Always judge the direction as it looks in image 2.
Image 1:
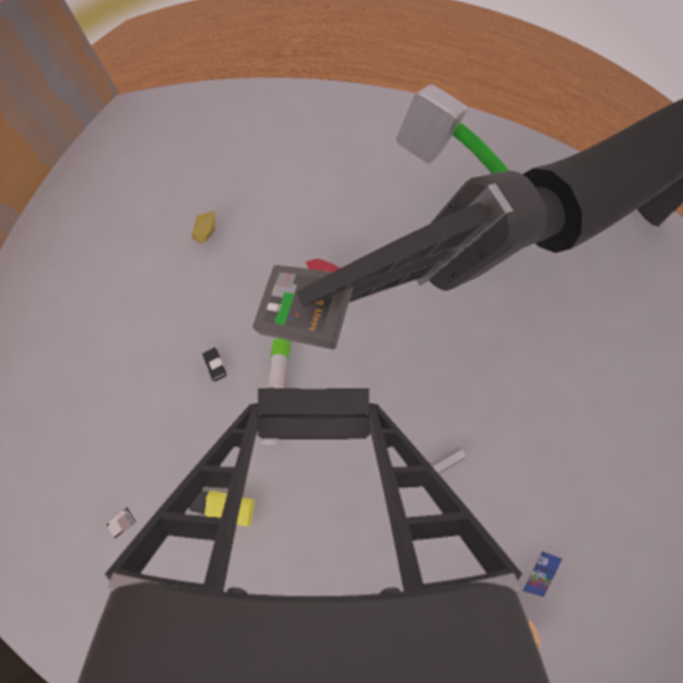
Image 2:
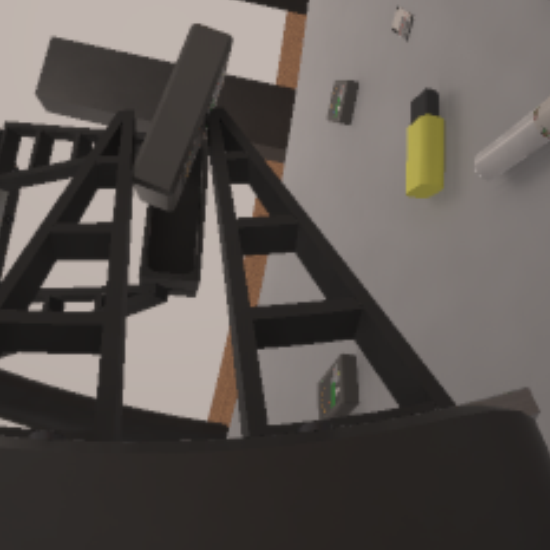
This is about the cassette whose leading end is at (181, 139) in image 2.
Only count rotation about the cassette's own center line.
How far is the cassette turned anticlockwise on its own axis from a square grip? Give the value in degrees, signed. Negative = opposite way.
-23.4
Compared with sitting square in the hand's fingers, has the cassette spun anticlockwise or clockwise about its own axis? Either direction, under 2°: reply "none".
clockwise
